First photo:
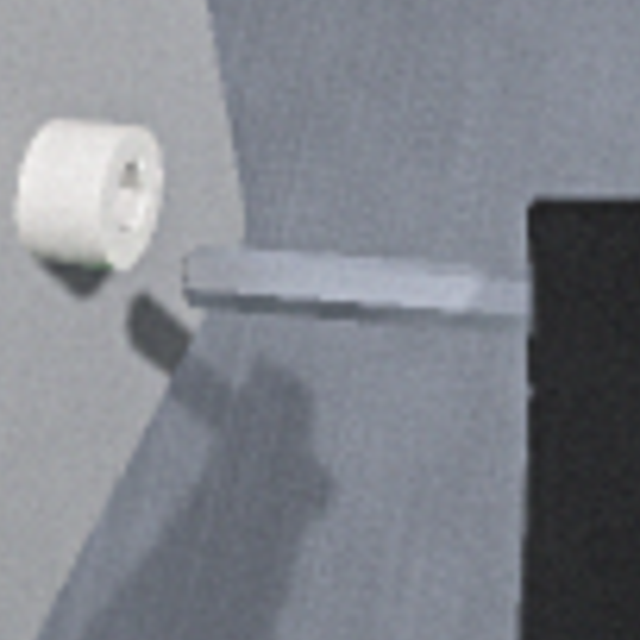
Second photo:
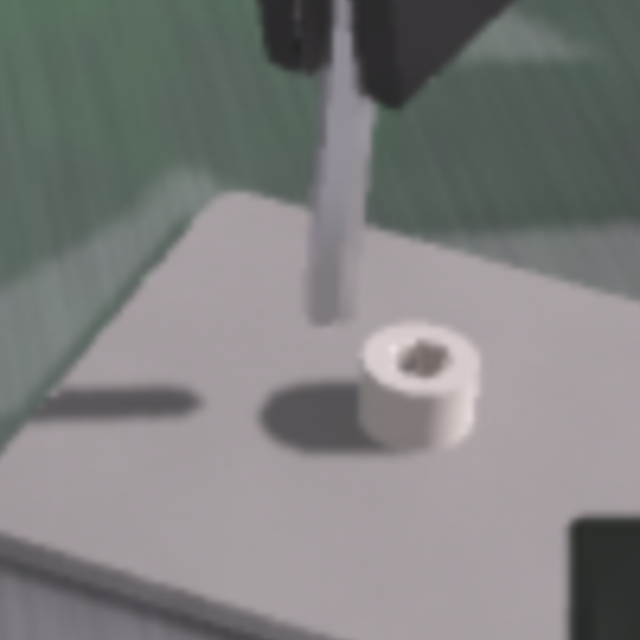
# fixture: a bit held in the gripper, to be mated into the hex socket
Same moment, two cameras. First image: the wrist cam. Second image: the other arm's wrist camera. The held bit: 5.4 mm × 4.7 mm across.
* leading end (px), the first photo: (191, 276)
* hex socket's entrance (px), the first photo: (131, 197)
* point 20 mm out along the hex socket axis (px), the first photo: (356, 222)
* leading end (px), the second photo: (328, 315)
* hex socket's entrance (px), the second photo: (421, 358)
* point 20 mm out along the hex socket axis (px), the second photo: (439, 194)
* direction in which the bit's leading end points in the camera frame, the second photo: [-0.12, 0.79, 0.60]
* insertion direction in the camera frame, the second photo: [-0.11, 0.82, 0.56]
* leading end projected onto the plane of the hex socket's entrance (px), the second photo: (326, 340)
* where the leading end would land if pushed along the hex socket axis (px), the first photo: (158, 272)

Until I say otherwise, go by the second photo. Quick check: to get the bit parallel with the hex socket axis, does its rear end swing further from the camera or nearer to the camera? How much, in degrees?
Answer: 2.4 degrees further

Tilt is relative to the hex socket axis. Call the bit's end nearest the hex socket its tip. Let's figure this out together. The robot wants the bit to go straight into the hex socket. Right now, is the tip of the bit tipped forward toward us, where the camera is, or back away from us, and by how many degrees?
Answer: Back away from us, 2.4 degrees.

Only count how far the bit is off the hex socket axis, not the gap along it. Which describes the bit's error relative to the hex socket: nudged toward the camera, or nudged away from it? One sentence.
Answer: It's nudged away from the camera.

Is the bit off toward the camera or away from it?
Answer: away

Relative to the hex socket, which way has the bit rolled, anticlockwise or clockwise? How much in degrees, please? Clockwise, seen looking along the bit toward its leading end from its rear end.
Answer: Unclear from this view: somewhere between 7.0 degrees anticlockwise and 35.0 degrees anticlockwise. I'd look again from closer, or from another side.
